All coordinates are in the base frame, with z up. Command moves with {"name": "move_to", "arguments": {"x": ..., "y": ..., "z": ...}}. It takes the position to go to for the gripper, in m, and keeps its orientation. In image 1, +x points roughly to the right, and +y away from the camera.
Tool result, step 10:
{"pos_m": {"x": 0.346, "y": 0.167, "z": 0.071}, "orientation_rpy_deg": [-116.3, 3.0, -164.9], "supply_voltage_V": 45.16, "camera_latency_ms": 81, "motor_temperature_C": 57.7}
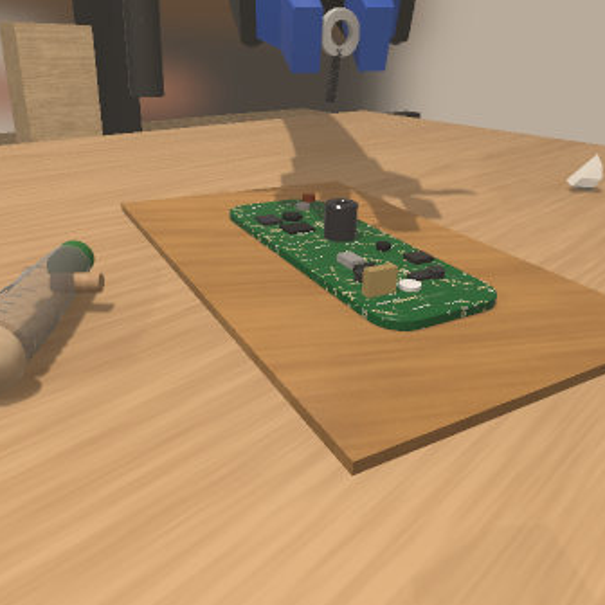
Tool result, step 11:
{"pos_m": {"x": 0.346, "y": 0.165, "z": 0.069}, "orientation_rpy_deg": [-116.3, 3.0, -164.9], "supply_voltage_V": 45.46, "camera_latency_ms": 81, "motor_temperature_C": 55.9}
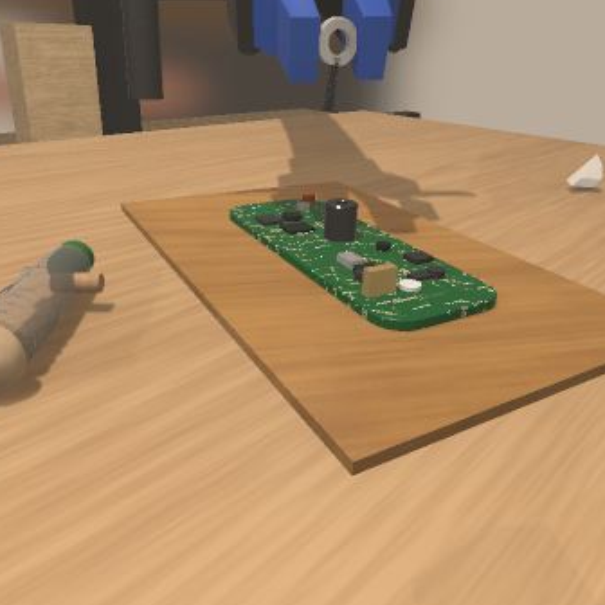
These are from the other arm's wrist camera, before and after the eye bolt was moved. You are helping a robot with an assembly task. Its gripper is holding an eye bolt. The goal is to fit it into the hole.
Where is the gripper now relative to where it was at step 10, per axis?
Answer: {"x": 0.000, "y": -0.002, "z": -0.002}

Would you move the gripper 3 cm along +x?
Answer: {"name": "move_to", "arguments": {"x": 0.376, "y": 0.165, "z": 0.069}}

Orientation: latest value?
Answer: [-116.3, 3.0, -164.9]
